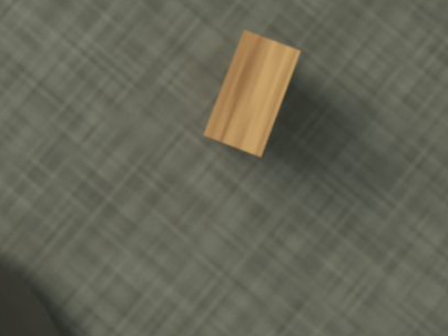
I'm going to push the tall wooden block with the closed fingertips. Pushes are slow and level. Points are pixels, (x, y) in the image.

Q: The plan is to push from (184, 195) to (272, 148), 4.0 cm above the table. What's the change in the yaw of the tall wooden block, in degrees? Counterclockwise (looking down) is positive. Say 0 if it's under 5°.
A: 46

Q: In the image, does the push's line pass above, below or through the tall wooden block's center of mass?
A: Below it

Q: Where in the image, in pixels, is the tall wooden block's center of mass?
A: (250, 97)

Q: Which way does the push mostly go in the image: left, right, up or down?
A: right
